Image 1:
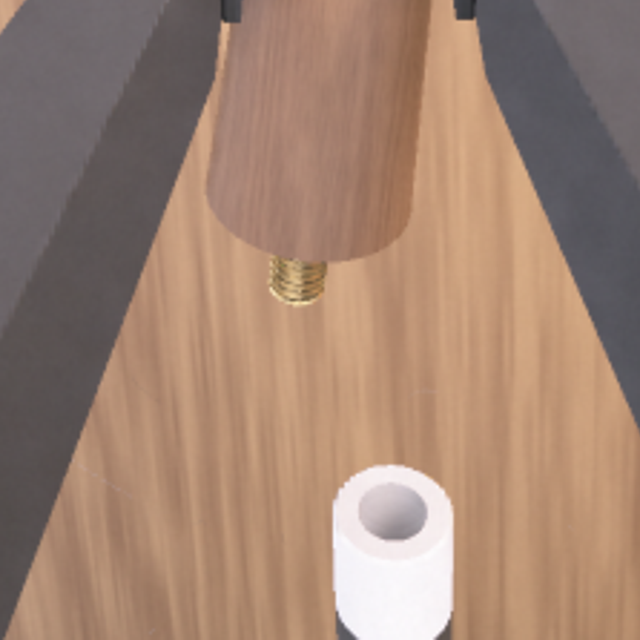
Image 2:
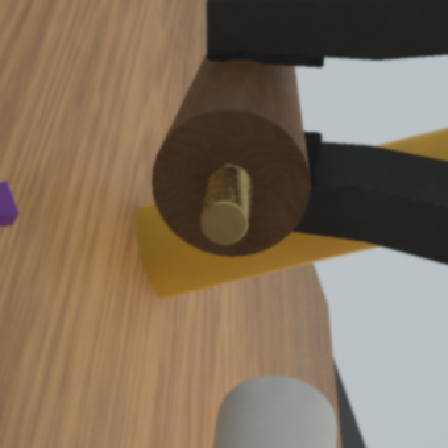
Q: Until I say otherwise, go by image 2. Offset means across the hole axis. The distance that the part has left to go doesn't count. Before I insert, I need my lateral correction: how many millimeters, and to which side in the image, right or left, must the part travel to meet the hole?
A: 9.0 mm, right
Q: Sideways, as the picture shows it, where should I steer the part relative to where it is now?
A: Further right
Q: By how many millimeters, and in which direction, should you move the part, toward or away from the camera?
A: 8.8 mm away from the camera
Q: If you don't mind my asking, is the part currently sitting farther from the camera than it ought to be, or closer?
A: closer
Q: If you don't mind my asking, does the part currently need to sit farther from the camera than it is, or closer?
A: farther
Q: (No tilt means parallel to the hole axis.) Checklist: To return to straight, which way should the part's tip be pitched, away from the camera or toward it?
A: The tip should be pitched 8° away from the camera.
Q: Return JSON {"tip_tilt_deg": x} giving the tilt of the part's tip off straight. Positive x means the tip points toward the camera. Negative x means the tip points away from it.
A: {"tip_tilt_deg": 8}
